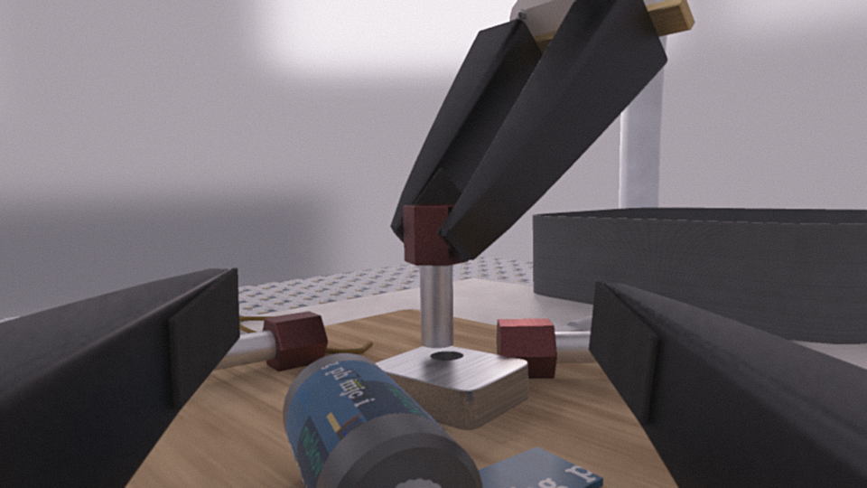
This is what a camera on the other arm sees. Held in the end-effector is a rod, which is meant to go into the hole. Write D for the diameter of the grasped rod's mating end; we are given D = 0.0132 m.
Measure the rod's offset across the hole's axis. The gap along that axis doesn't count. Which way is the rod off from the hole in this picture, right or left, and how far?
Left, 4 mm
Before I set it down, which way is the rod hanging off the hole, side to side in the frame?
Left
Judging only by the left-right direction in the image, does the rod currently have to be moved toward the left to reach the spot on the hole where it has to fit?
No
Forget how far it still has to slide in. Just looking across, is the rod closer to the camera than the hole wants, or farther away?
farther away
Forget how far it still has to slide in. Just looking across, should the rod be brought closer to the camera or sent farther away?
closer
